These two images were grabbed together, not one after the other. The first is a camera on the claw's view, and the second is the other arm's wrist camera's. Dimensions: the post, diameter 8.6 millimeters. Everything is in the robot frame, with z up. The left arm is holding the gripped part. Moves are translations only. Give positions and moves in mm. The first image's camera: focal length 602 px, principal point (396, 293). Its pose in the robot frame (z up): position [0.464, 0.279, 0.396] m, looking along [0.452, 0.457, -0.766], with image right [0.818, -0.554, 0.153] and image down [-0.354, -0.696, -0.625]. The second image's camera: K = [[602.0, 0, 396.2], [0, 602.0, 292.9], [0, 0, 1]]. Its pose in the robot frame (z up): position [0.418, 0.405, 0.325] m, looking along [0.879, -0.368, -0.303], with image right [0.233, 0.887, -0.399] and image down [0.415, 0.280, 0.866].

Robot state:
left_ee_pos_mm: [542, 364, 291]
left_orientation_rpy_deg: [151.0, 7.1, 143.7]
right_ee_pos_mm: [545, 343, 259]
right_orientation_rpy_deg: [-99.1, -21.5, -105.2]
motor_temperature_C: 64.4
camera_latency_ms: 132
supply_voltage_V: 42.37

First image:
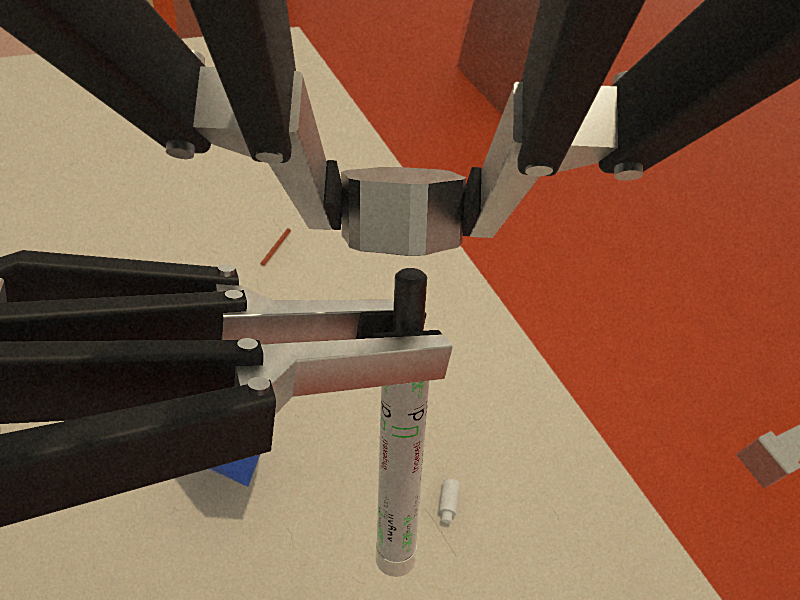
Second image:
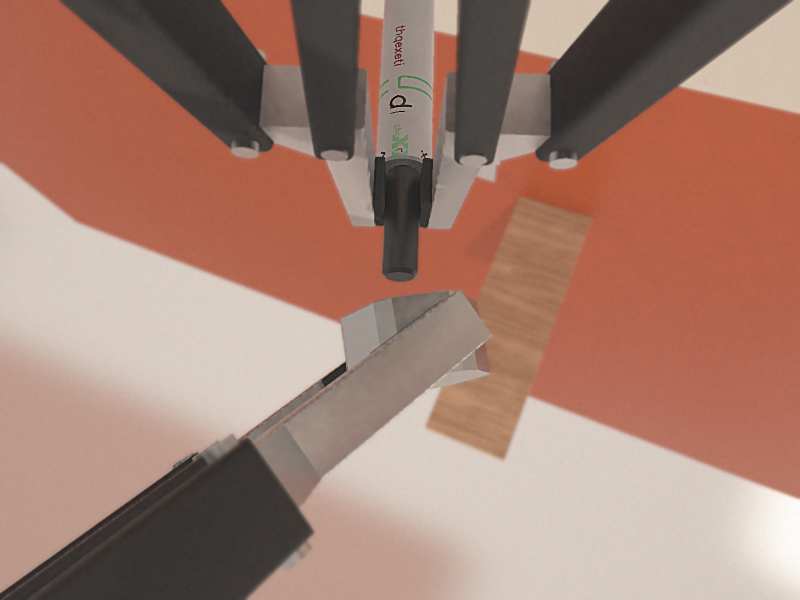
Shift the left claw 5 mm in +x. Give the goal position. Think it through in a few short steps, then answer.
Now at [542, 364, 291]
Move by [5, 0, 0]
x: 542 + 5 = 547
y: 364 + 0 = 364
z: 291 + 0 = 291
Answer: [547, 364, 291]
